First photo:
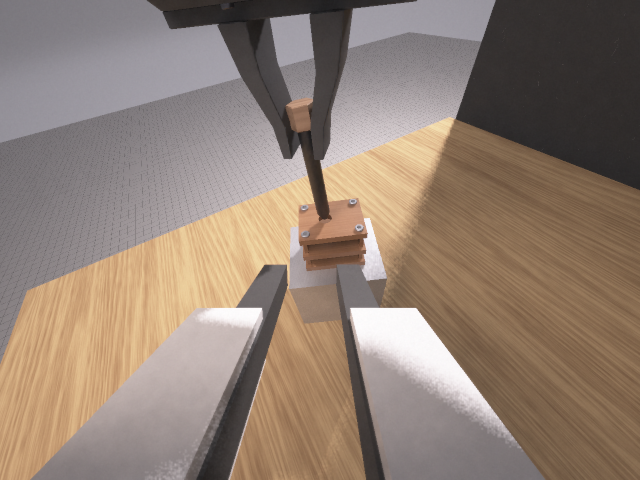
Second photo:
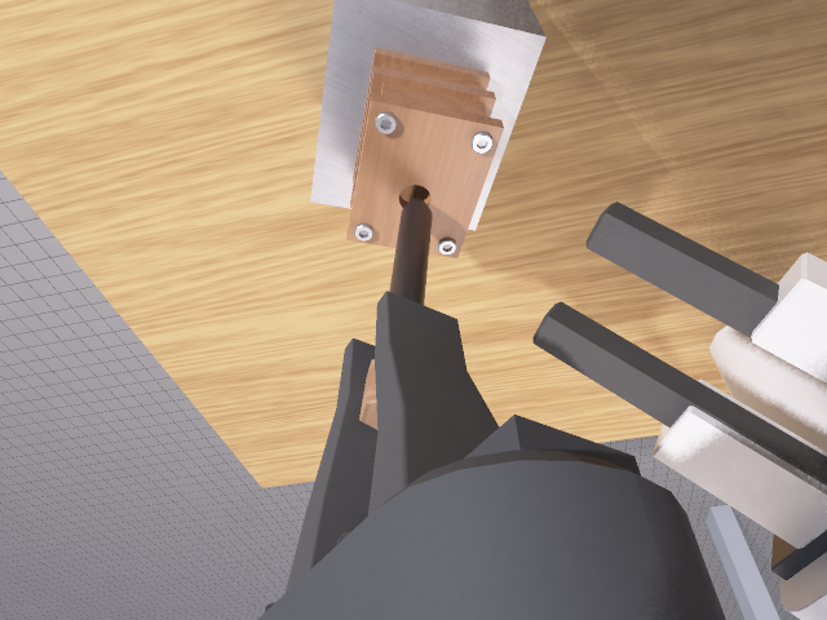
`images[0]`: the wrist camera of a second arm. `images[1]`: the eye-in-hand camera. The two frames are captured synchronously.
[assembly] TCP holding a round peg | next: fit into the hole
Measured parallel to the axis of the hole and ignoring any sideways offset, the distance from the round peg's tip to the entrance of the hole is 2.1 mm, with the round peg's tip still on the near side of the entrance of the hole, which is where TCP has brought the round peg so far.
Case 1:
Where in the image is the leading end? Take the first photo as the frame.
(324, 217)
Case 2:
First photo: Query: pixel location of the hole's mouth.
(325, 218)
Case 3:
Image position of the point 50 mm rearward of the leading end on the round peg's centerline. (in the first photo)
(312, 159)
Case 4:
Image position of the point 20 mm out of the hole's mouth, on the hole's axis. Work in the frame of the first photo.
(322, 199)
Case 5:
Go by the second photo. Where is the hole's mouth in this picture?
(414, 198)
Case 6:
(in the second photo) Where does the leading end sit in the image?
(418, 203)
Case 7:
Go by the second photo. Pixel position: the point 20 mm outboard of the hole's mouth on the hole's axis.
(416, 234)
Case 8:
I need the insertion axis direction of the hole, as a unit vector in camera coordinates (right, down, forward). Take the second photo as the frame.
[-0.02, -0.70, 0.72]
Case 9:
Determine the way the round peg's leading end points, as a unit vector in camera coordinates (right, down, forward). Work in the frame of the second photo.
[0.08, -0.73, 0.68]
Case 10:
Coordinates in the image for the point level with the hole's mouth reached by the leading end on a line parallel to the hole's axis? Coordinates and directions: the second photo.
(418, 200)
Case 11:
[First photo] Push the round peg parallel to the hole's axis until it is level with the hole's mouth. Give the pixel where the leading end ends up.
(324, 219)
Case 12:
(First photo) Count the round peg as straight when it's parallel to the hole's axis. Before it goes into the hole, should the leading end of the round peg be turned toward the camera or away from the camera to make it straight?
away
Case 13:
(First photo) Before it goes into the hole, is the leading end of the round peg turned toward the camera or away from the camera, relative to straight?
toward
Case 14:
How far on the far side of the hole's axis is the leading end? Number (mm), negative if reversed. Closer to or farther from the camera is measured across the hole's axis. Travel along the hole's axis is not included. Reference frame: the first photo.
-1.1
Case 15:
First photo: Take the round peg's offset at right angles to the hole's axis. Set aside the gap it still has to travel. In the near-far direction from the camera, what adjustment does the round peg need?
Move it farther from the camera.
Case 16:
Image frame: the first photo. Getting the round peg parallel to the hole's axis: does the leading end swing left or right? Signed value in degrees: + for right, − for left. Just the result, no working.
-4
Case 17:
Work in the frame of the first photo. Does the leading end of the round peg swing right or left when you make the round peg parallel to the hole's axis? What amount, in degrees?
Left, 4°
